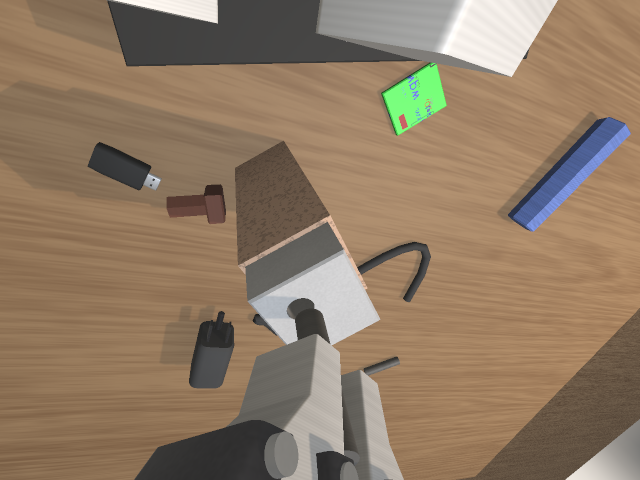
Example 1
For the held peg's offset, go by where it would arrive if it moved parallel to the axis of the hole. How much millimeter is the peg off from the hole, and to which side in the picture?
2 mm to the right

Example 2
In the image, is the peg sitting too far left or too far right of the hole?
Right

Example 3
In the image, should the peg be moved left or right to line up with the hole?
Left
